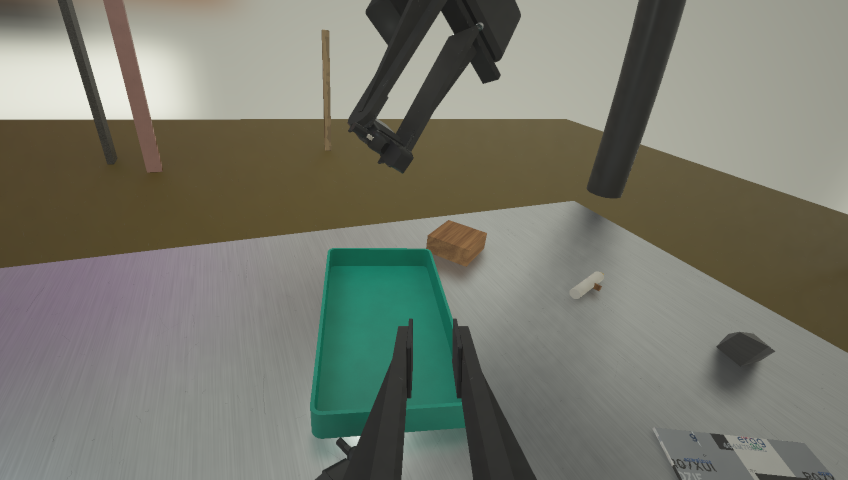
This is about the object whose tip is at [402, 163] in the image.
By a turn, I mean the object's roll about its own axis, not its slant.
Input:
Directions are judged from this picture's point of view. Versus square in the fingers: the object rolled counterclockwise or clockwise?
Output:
Counterclockwise
